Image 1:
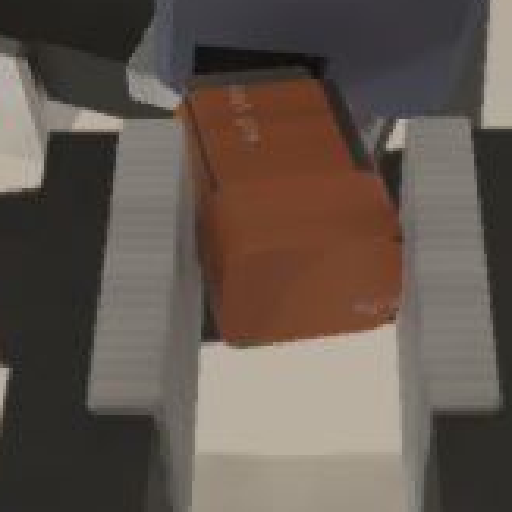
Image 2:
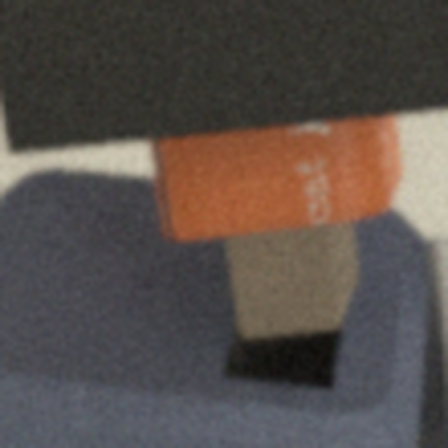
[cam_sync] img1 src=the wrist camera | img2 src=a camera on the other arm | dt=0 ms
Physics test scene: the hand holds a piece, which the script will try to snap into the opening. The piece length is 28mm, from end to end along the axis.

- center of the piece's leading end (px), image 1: (242, 91)
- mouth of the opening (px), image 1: (259, 69)
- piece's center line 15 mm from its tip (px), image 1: (278, 191)
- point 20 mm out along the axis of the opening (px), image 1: (251, 234)
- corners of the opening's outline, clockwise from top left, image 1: (194, 44), (329, 56), (321, 94), (191, 82)
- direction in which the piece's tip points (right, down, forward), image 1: [-0.24, -0.70, 0.68]
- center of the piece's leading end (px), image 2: (303, 307)
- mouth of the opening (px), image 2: (288, 326)
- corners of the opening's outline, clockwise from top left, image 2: (249, 269), (350, 280), (332, 391), (220, 377)
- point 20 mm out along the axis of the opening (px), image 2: (314, 19)
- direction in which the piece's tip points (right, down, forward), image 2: [0.15, 0.96, 0.22]
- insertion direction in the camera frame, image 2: [-0.05, 0.87, 0.50]
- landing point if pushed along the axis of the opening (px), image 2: (300, 340)
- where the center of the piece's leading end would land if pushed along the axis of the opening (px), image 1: (243, 73)
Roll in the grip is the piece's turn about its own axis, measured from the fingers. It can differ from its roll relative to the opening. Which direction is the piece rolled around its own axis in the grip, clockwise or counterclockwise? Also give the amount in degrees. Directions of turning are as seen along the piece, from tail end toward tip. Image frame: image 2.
clockwise, 7 degrees
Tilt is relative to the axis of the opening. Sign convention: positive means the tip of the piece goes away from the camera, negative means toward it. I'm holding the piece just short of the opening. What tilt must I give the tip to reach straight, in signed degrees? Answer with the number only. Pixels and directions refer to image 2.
16
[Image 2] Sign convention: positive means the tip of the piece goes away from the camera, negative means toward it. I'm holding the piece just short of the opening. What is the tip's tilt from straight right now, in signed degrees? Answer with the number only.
-16
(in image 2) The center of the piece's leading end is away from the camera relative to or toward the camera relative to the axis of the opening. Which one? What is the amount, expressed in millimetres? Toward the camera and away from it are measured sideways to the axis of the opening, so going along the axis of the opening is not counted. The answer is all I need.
toward, 1.6 mm
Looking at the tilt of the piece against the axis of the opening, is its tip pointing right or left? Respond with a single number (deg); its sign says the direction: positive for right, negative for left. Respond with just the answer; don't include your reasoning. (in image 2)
+13
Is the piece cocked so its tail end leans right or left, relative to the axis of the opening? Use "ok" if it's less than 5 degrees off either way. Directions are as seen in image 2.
left
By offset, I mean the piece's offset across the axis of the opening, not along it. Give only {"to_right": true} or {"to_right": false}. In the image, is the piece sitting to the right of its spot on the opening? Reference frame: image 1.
{"to_right": false}
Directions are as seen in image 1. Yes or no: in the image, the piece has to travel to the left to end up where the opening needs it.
No
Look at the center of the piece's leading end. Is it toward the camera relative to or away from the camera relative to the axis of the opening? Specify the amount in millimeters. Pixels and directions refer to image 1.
away, 0.8 mm
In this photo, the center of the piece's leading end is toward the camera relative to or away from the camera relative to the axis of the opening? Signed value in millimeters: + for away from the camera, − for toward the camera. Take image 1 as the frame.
+0.8
